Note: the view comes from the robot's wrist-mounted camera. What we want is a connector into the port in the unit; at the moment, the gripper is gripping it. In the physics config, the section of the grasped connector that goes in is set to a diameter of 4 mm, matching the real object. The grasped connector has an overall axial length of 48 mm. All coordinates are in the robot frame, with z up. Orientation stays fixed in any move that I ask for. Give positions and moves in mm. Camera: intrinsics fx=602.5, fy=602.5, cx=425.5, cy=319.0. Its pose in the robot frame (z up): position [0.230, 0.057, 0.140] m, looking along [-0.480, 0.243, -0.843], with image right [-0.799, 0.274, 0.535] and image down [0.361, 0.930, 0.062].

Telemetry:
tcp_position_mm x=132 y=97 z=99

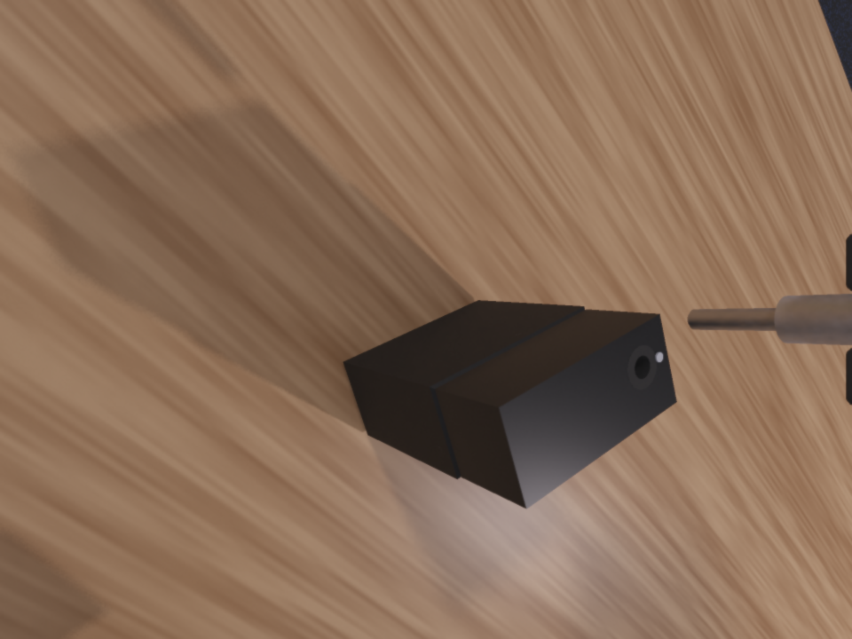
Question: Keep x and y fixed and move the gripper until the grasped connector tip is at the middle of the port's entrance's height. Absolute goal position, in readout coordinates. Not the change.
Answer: x=132 y=97 z=93

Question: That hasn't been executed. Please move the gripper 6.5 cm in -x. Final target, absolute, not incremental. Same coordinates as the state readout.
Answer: x=67 y=97 z=99
